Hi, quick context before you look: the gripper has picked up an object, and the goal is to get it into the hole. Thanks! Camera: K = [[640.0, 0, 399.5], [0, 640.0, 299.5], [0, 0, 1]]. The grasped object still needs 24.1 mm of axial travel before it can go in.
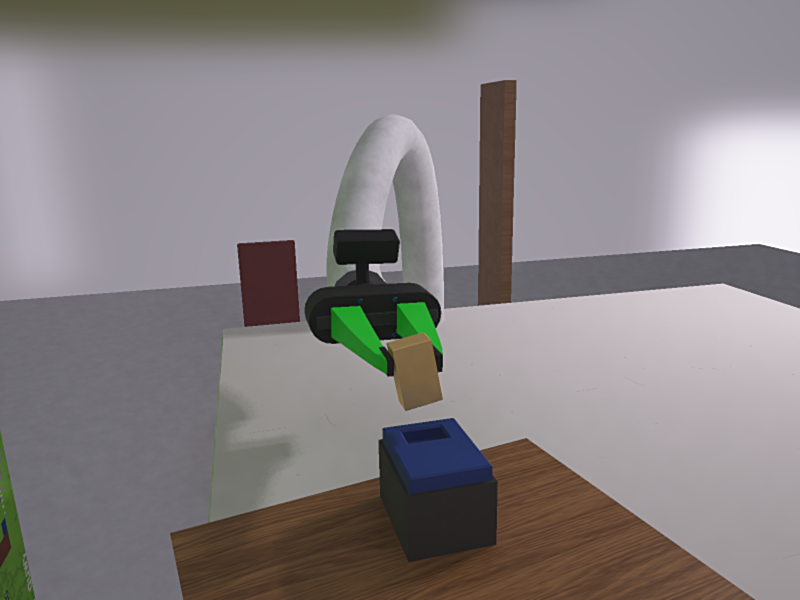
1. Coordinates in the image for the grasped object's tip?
(420, 401)
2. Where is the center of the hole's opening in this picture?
(424, 433)
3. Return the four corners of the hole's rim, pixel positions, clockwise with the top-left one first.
(401, 430), (440, 425), (448, 436), (408, 442)
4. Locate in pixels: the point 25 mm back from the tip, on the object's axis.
(414, 372)
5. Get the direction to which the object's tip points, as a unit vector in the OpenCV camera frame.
[0.19, 0.94, 0.29]
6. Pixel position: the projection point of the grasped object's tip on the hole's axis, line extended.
(424, 405)
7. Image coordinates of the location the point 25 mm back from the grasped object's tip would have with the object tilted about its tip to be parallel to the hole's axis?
(420, 371)
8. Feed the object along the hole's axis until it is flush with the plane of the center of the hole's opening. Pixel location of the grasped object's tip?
(421, 428)
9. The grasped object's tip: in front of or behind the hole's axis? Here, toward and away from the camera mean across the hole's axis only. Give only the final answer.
behind
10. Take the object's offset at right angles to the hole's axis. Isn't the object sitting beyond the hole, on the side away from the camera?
Yes
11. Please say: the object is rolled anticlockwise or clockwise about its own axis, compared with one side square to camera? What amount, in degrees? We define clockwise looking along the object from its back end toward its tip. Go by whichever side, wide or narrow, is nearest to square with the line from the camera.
11.8 degrees anticlockwise
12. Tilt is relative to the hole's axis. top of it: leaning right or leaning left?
left
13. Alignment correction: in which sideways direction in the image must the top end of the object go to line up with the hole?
Right
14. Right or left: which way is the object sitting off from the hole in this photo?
left
